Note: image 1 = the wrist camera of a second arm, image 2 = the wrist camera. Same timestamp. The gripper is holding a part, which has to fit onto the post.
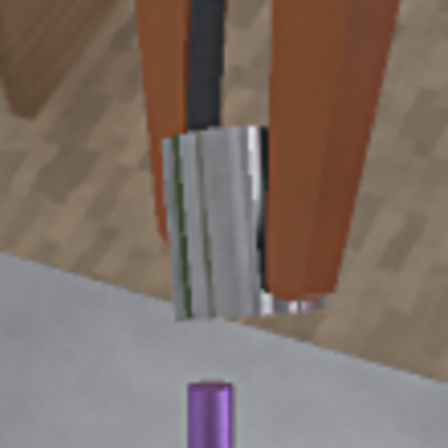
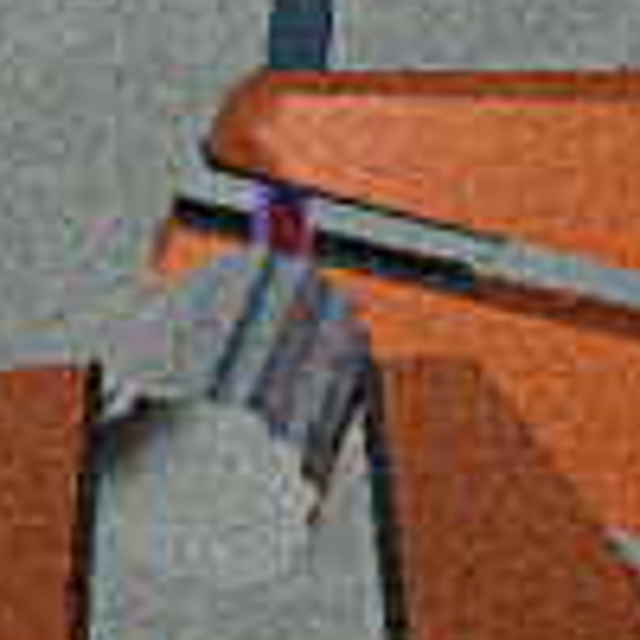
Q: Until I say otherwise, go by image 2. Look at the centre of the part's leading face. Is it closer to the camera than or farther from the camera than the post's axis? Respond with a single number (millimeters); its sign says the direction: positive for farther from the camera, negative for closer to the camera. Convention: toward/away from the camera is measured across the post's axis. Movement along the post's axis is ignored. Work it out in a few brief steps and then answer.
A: Image 2: leading end at [264, 338], post at [270, 338]
Image 1: leading end at [251, 315], post at [211, 385]
Let g be the gap along the axis, d the offset away from image 2's camera, and s the offset to the right in image 2
s ≈ -0.5 mm
In image 2 it looks 0.1 mm out along the axis: 0.55 g + 0.84 d = 0.1
In image 1 it looks 8.2 mm out along the axis: 0.98 g - 0.07 d - 0.19 s = 8.2
Solving: g = 7.9 mm, d = -5.1 mm
=> -5.1
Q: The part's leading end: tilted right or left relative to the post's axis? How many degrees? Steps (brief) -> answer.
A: Leading end at [264, 338]
20 mm back along its center line: [201, 482]
If it were straight, that would be at [249, 485]
The difference has a component of 47.3 px left
At about 13.59 px/mm, that's 47.3 / 13.59 = 3.5 mm
Its back end leans asin(3.5 / 20) = 10° that way, so its leading end points right
=> 10 degrees right
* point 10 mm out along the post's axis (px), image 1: [211, 300]
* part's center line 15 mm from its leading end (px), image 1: [241, 187]
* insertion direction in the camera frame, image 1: [0.00, 1.00, 0.08]
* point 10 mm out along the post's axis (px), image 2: [263, 404]
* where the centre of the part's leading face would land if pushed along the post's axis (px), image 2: [269, 287]
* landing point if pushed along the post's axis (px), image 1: [251, 382]
